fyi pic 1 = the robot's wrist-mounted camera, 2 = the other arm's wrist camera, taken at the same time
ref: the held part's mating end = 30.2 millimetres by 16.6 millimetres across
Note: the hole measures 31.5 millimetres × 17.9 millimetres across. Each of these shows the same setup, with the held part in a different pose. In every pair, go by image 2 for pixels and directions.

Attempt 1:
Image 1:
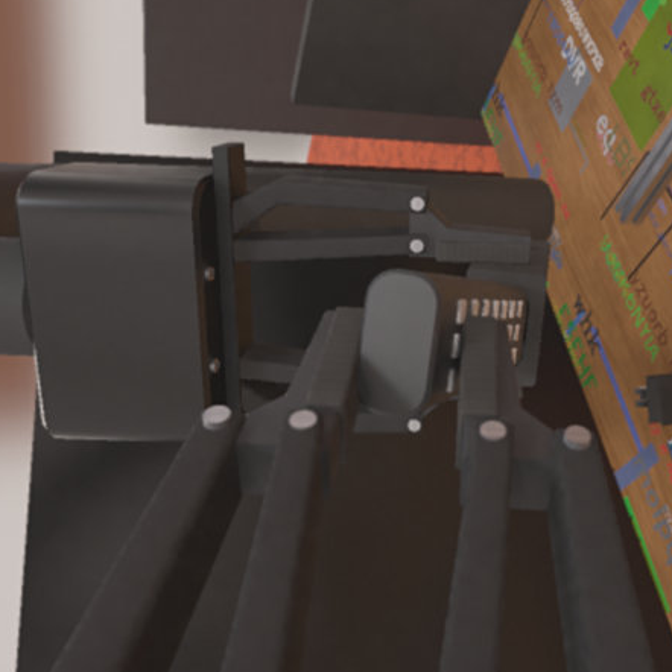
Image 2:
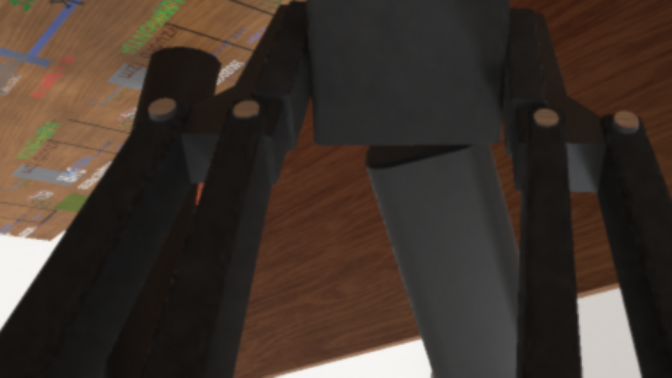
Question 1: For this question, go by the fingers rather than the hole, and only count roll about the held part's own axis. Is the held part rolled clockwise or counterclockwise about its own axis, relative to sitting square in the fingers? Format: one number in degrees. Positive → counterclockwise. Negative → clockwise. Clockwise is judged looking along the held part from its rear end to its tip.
-4

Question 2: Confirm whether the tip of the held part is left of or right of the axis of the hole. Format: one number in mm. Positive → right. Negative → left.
+3.5

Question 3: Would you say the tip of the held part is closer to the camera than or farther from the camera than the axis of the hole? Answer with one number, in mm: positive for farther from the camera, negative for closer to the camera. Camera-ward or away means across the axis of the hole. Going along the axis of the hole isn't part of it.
+0.1

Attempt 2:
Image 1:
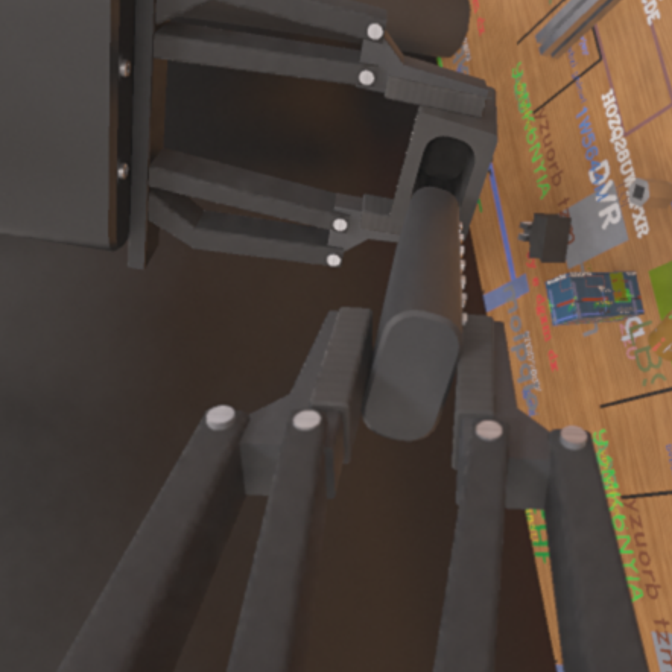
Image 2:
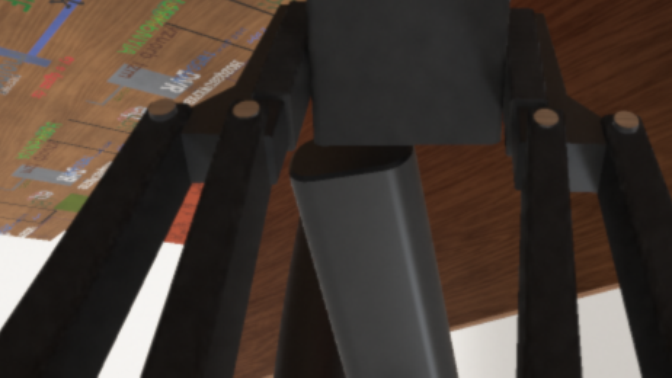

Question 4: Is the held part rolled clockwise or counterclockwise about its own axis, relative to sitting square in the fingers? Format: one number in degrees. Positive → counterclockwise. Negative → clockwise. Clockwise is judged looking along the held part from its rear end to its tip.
-14

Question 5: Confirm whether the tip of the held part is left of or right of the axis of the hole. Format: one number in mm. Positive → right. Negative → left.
-14.2

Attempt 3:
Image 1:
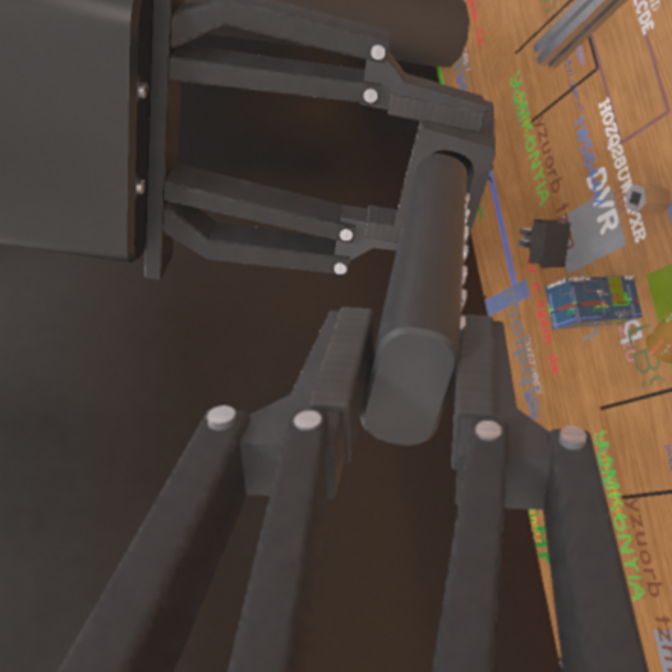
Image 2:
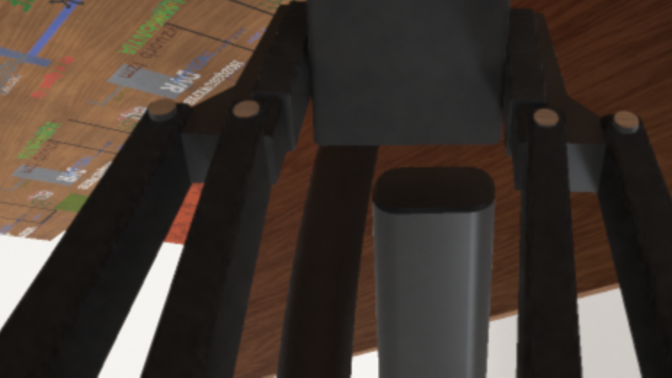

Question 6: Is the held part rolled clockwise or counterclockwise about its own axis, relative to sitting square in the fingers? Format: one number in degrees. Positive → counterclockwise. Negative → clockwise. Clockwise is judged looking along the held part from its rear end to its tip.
-12

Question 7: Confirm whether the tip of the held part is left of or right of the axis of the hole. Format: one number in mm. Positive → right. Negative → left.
+6.2

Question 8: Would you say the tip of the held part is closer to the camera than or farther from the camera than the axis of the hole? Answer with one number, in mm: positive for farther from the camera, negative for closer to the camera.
-3.3

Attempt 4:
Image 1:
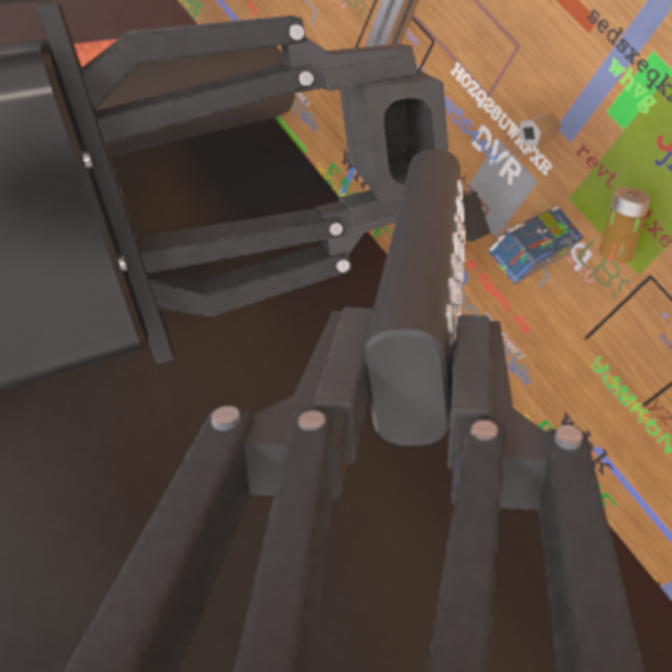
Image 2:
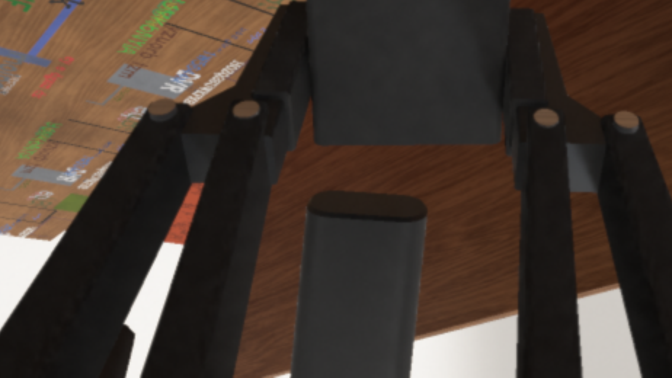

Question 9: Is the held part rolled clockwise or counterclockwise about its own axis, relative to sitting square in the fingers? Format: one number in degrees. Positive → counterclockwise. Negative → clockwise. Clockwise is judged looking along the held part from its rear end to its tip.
+7

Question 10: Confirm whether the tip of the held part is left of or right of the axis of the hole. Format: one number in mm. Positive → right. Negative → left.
-10.3

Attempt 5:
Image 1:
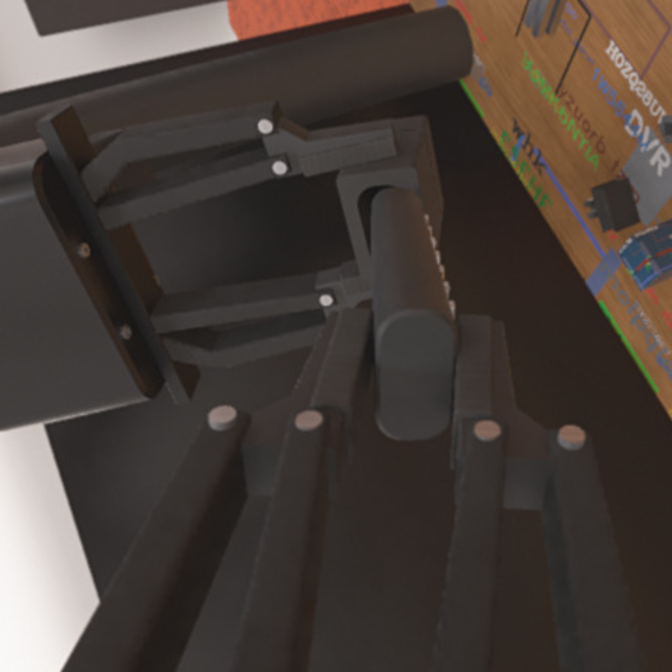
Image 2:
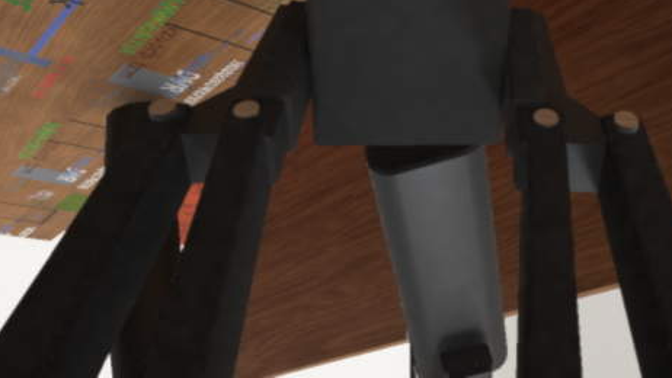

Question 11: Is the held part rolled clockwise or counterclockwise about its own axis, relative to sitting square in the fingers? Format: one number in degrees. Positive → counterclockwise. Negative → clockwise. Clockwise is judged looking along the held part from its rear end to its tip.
+1

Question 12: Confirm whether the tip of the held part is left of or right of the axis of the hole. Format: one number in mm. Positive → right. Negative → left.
+3.5

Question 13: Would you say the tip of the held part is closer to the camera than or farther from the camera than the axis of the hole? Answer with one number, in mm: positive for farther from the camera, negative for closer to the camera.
+5.1
